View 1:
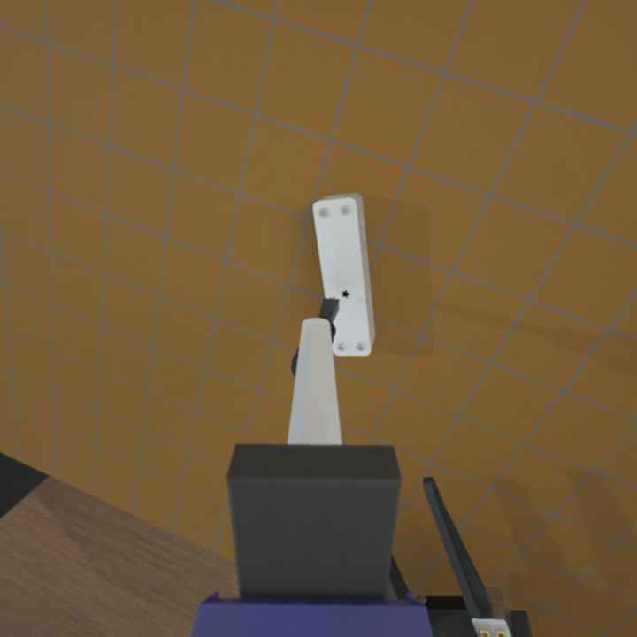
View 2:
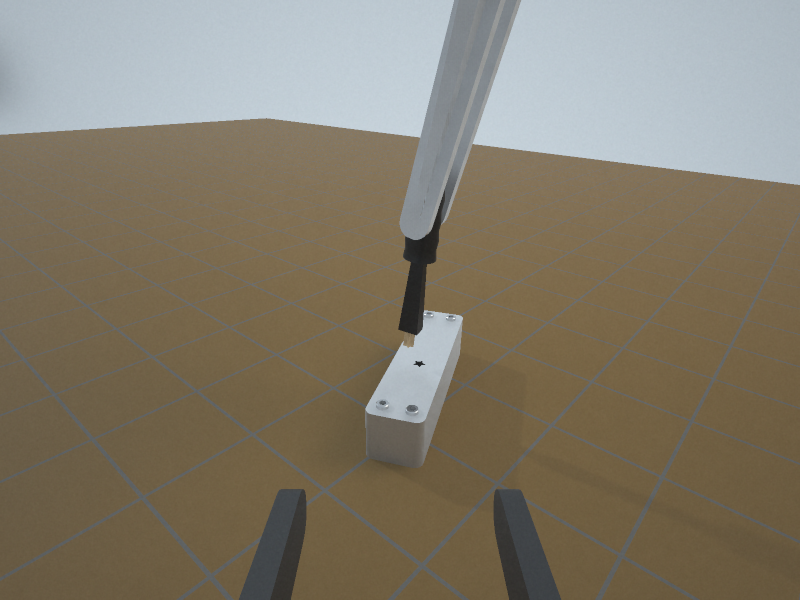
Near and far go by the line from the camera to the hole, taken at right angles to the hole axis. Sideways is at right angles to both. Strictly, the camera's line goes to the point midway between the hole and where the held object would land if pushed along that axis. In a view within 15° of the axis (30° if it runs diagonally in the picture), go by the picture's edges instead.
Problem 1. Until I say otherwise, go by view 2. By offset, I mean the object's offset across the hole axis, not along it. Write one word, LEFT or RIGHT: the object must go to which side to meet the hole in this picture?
RIGHT
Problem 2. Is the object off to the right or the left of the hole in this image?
The left
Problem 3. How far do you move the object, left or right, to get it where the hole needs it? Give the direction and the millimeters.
4.6 mm right
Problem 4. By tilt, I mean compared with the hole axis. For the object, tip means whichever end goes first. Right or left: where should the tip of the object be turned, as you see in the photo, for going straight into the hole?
right
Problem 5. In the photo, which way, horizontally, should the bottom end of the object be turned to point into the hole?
Right
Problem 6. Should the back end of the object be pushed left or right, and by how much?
Left, 5°
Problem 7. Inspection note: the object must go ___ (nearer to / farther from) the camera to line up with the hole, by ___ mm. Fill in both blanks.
Nearer to, 1.4 mm
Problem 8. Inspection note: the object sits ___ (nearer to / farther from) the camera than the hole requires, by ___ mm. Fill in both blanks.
Farther from, 1.4 mm
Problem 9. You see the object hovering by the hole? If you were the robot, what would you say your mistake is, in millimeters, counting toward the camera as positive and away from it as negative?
-1.4 mm
